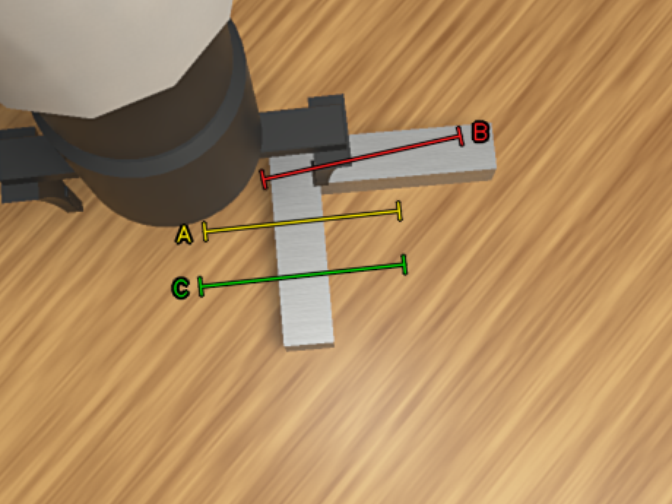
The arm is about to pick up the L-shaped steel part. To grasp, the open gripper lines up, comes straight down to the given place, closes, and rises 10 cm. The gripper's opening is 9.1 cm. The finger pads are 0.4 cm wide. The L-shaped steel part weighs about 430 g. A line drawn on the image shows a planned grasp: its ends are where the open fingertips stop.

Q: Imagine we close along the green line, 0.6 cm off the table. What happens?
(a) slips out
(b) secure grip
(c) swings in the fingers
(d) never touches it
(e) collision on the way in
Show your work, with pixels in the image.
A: Open fingertips: (200, 286) and (404, 264)
Way in: clear.
The fingers overlap it by 0.9 cm from their tips.
Width at the pads: 2.1 cm
Once gripped, the pads press on it head-on.
Weight: about 430 g
Center of mass: (349, 205), 3.9 cm horizontally from the middle of where it's gripped
The pads can hold that.
Answer: b
